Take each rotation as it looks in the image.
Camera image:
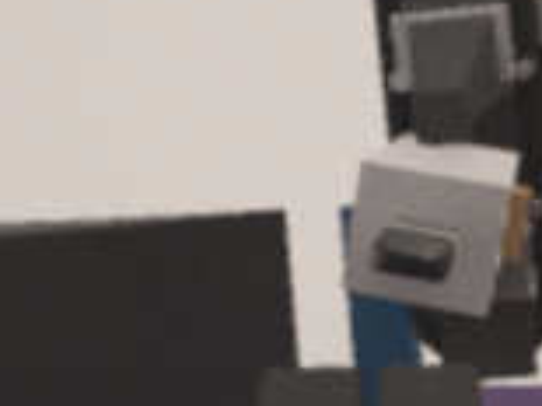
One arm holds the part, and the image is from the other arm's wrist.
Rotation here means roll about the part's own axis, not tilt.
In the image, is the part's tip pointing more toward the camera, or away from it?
Toward

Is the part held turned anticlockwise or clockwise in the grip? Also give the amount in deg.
Clockwise, 15°
